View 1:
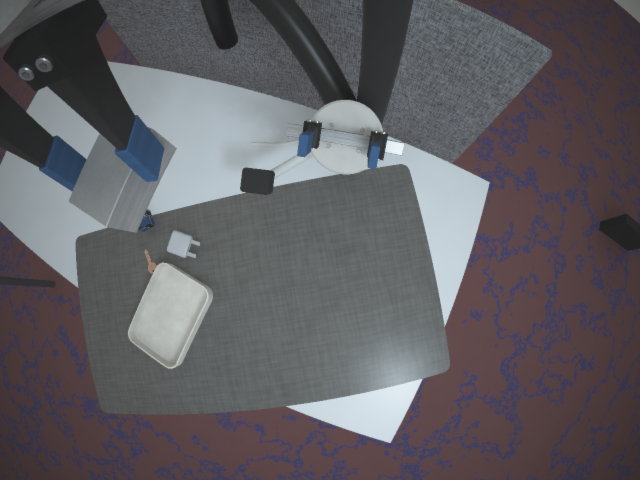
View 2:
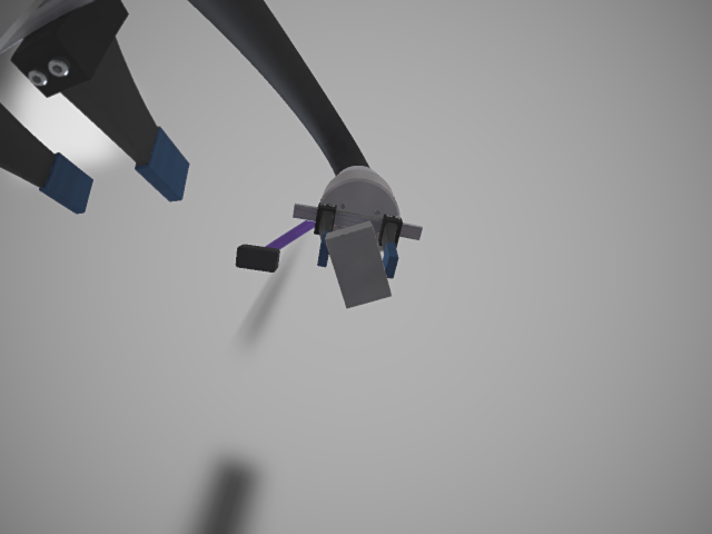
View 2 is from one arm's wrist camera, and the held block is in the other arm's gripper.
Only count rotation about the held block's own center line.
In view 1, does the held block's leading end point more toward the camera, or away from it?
Away

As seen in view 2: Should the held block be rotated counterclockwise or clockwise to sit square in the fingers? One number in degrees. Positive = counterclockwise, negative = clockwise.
-27
